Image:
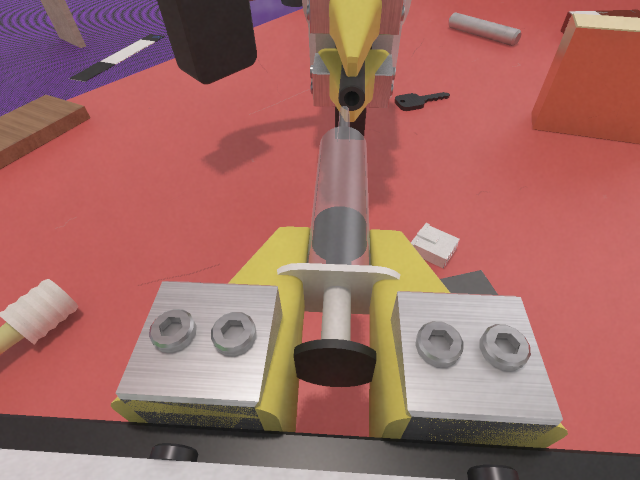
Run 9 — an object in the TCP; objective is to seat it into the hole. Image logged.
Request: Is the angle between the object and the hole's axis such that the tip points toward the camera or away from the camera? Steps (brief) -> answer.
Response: If it were straight, the object would be seen about 27° from end-on
It's seen about 29° from end-on
Its rear end leans 29 - 27 = 2° away from the camera, so its tip points toward the camera
Final answer: toward

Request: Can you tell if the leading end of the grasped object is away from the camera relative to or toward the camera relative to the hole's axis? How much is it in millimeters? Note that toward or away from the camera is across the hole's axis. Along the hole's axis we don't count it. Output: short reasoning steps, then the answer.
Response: Tip at [344, 110], hole at [351, 98]
Gap along the axis ≈ 17.5 mm
Pushed straight in, it lands at [346, 85]
Its miss has a component of 12.7 px toward the camera
Scale that way ≈ 2.78 px/mm
Offset = 12.7 / 2.78 = 4.6 mm
Final answer: toward, 4.6 mm

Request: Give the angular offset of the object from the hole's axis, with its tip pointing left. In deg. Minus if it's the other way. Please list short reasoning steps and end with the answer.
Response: Tip at [344, 110]
50 mm back along its center line: [340, 224]
If it were straight, that would be at [336, 217]
The difference has a component of 4.3 px right
At about 4.46 px/mm, that's 4.3 / 4.46 = 1.0 mm
Its rear end leans asin(1.0 / 50) = 1° that way, so its tip points left
Final answer: 1

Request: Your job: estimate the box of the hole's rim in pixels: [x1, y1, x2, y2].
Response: [343, 91, 359, 106]

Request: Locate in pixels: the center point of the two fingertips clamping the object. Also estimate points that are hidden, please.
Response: [339, 233]

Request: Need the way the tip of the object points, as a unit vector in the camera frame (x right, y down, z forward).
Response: [0.06, -0.74, 0.66]
